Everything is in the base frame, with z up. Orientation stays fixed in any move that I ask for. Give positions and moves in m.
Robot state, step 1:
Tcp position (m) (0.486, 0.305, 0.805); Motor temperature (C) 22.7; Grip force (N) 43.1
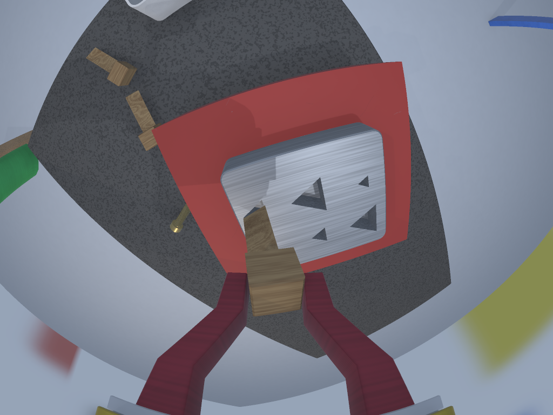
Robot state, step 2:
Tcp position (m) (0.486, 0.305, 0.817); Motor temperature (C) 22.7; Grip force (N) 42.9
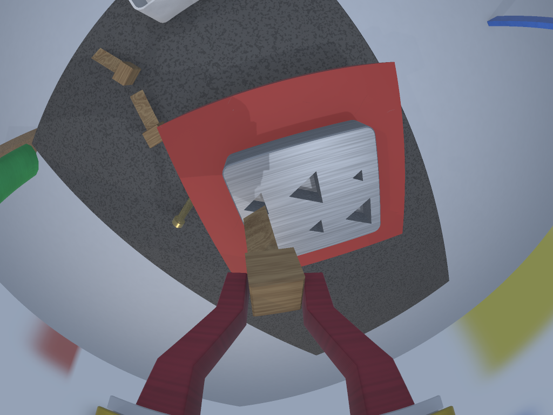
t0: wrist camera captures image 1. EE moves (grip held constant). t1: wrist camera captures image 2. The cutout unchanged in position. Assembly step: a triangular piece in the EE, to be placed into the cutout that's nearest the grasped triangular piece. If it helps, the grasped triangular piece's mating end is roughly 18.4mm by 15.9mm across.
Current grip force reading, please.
42.9 N
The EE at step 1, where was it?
(0.486, 0.305, 0.805)
